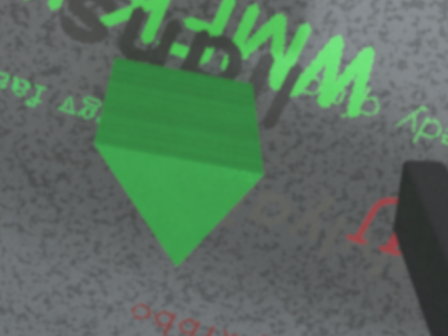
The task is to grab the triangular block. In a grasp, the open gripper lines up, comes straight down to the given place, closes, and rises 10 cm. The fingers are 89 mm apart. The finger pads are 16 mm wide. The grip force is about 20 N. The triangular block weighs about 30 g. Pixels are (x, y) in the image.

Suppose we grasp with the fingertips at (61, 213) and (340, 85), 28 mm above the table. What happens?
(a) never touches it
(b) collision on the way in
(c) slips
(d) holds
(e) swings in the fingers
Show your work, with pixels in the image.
Way in: clear.
The fingers overlap it by 16 mm from their tips.
Width at the pads: 33 mm
Once gripped, the pads press on it head-on.
Weight: about 30 g
Center of mass: (181, 144), 5 mm horizontally from the middle of where it's gripped
The pads can hold that.
Answer: d
